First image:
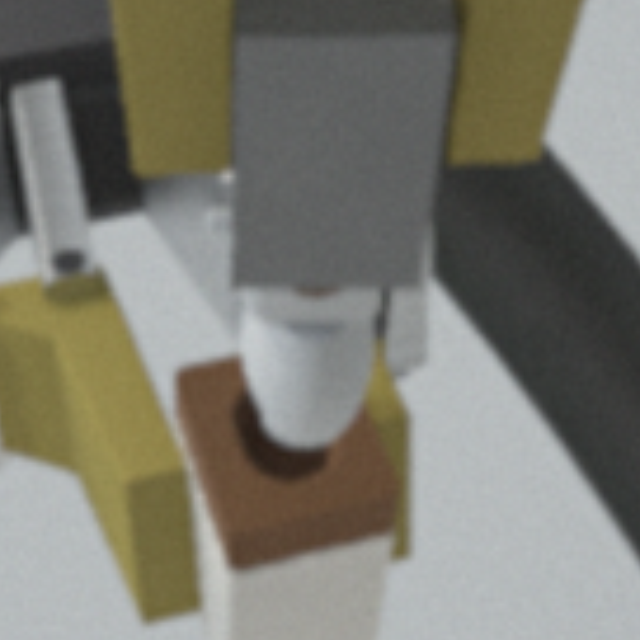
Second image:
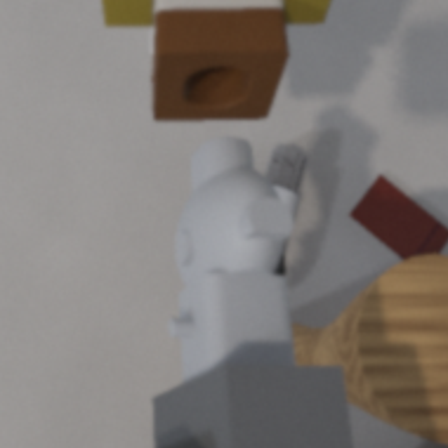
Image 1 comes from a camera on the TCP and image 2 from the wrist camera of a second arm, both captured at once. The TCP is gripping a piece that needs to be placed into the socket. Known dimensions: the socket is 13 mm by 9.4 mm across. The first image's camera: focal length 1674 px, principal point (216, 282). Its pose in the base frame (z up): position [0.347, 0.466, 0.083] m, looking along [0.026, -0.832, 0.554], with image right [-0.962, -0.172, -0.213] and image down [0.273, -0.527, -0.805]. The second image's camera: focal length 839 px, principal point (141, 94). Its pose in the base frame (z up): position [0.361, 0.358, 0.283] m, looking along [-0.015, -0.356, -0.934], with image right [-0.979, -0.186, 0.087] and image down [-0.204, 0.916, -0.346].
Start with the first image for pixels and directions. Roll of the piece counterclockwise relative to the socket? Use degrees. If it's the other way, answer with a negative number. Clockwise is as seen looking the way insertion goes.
-16
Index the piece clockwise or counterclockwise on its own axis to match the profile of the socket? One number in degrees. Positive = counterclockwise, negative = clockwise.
16
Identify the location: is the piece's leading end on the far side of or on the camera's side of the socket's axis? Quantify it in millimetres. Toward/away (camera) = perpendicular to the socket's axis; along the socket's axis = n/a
Camera's side, 3 mm
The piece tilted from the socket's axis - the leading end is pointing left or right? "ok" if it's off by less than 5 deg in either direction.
ok
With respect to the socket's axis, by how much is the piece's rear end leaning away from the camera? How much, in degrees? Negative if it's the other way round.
0
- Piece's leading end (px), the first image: (301, 403)
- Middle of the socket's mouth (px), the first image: (284, 428)
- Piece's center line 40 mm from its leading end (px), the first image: (321, 104)
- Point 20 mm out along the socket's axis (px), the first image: (291, 303)
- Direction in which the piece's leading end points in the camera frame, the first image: [0.00, 0.67, 0.75]
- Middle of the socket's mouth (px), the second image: (216, 89)
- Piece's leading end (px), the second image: (220, 151)
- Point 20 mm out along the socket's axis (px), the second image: (226, 216)
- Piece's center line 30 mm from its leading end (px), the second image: (237, 359)
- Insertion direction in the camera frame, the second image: [-0.03, -0.89, 0.46]
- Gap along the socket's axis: 9 mm
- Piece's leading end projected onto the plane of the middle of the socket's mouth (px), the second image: (216, 99)
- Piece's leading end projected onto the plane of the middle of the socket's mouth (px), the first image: (297, 454)
